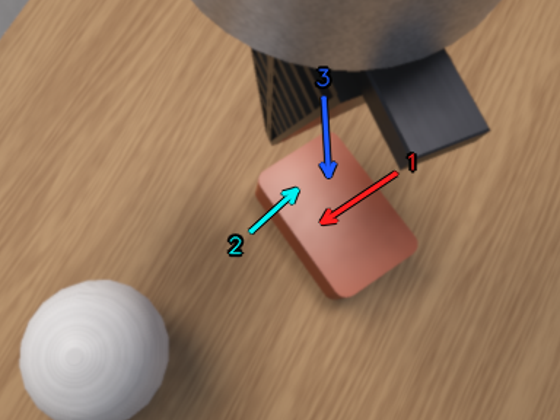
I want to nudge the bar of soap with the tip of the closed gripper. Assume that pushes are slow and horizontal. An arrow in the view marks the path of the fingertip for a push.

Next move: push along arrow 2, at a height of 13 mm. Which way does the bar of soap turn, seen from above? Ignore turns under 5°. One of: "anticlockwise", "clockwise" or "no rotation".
clockwise
